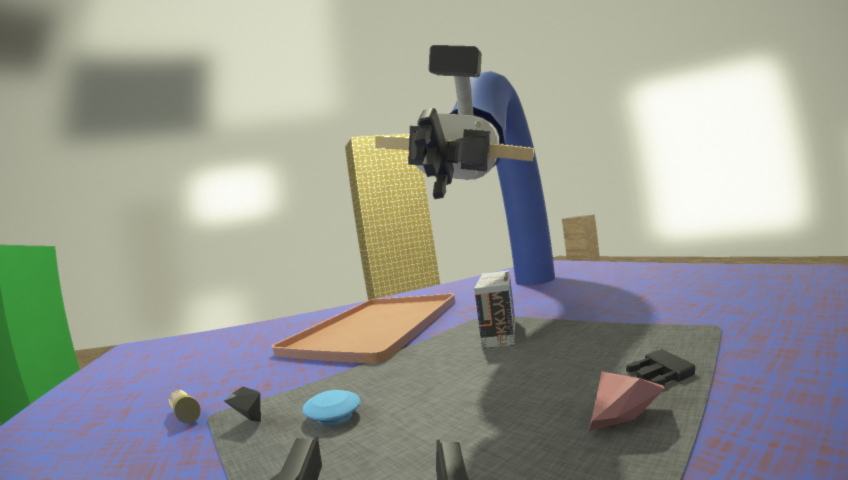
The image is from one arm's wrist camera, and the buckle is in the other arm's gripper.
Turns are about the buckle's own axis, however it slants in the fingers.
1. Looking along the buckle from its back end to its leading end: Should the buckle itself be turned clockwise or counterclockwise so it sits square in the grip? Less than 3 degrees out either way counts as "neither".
counterclockwise
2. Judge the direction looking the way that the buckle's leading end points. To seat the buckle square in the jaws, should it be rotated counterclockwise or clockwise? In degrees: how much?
counterclockwise, 15.5 degrees
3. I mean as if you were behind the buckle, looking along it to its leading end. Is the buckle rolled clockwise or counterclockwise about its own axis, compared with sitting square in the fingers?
clockwise
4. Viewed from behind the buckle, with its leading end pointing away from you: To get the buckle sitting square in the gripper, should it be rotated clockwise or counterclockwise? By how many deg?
counterclockwise, 15.5 degrees
